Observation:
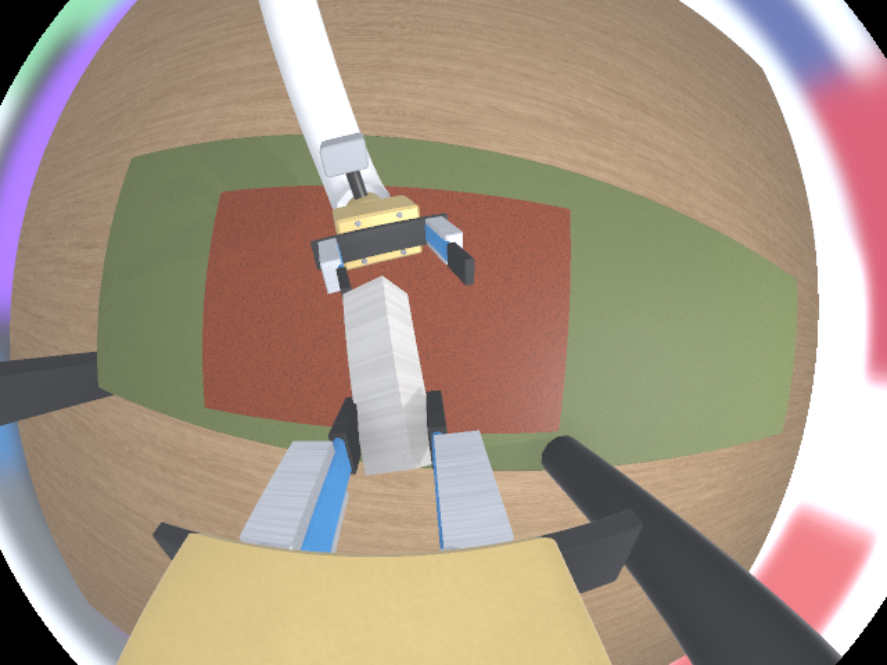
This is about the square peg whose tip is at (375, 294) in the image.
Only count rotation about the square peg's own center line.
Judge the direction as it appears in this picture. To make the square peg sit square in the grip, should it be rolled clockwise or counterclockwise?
Clockwise

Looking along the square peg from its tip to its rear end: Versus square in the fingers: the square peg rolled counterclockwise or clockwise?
Clockwise

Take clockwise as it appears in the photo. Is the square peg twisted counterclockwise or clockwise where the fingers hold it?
Counterclockwise

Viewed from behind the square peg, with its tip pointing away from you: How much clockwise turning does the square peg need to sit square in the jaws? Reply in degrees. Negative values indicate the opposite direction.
24
